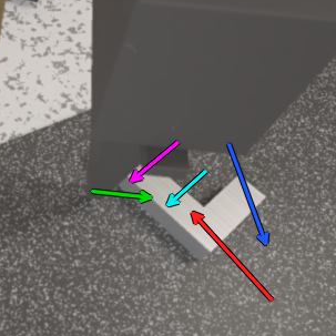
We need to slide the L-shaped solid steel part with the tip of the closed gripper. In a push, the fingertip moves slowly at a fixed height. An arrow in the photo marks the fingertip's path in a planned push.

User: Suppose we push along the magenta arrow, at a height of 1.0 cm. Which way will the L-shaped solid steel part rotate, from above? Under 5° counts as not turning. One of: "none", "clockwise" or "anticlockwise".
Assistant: anticlockwise
